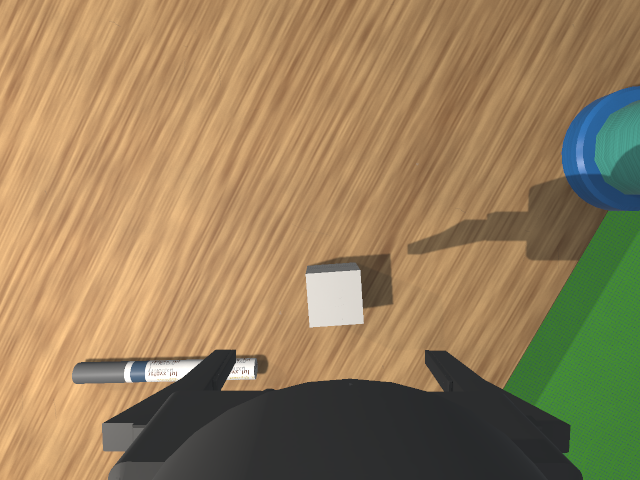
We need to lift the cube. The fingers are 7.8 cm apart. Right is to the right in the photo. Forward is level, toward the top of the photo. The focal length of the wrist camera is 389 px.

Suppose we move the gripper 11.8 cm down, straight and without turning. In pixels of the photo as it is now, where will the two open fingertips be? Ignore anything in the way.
(271, 293) and (380, 293)

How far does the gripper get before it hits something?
All the way
